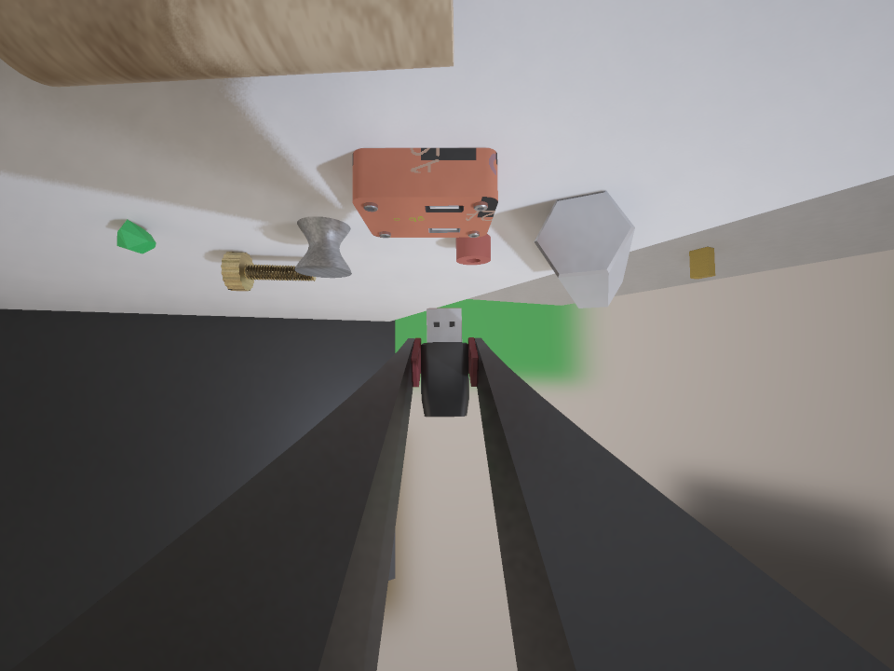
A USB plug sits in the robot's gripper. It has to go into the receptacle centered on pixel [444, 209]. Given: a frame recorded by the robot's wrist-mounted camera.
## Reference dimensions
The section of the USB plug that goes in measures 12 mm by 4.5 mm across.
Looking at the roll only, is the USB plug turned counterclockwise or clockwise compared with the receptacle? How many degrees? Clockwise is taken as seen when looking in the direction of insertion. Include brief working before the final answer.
Across its tip, its midline runs from (426, 309) to (461, 308)
Matched to the receptacle, that would run from (426, 309) to (461, 308)
So it's rolled about 0°
So: 0°
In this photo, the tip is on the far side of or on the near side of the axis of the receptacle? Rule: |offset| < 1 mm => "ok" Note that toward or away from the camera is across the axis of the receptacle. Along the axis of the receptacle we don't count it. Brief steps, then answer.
Tip at (444, 309), receptacle at (444, 209)
Gap along the axis ≈ 32.3 mm
Pushed straight in, it lands at (443, 218)
Its miss has a component of 8.9 px to the far side
Scale that way ≈ 1.18 px/mm
Offset = 8.9 / 1.18 = 7.5 mm
So: Far side
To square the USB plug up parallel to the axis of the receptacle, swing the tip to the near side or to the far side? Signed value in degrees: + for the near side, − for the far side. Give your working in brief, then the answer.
If it were straight, the USB plug would be seen about 83° from end-on
It's seen about 80° from end-on
Its tail end leans 83 - 80 = 3° to the near side, so its tip points to the far side
So: +3
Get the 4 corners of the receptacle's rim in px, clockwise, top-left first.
(424, 205), (464, 205), (463, 212), (425, 212)
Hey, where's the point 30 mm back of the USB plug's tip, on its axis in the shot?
(445, 396)
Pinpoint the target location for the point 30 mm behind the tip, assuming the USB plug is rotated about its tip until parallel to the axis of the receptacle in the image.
(444, 395)
